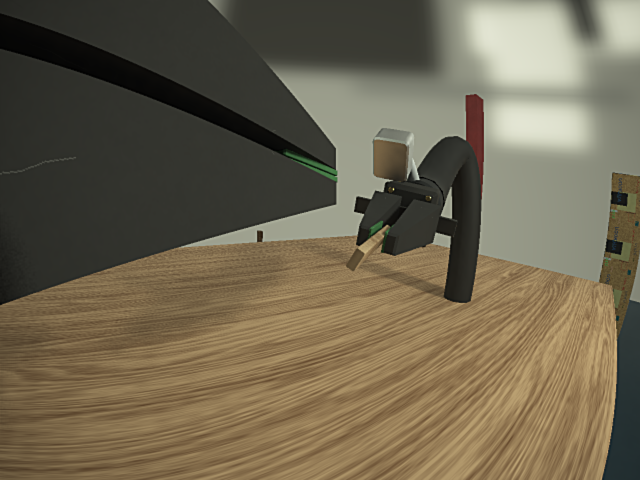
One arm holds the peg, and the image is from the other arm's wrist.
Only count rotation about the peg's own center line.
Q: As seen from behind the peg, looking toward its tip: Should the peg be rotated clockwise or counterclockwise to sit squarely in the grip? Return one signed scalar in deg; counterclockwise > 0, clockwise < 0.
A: -20
